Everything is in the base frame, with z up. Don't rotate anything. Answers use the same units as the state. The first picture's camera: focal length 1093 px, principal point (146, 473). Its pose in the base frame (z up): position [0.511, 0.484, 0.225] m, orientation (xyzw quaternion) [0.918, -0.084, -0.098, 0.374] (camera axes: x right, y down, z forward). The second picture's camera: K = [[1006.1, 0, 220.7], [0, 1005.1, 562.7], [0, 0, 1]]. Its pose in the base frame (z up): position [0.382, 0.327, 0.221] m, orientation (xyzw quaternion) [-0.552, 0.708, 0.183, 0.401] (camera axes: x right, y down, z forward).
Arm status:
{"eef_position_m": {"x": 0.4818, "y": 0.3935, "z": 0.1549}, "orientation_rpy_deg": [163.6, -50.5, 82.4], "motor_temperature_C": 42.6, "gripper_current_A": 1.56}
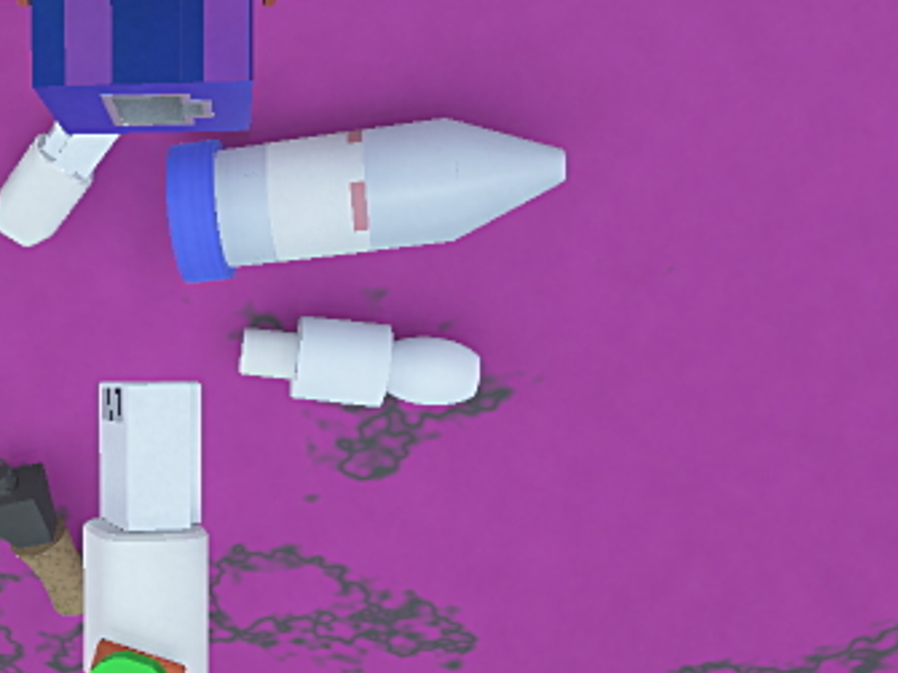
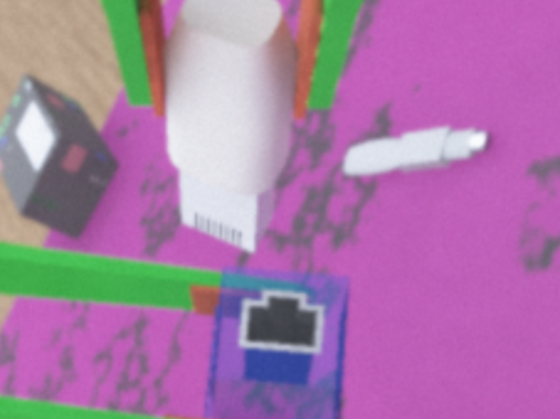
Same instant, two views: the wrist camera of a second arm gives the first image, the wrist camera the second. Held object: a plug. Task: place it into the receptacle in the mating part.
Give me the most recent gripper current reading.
1.56 A

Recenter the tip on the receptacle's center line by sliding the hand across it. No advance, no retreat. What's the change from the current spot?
{"x": -0.0014, "y": -0.0062, "z": -0.0077}
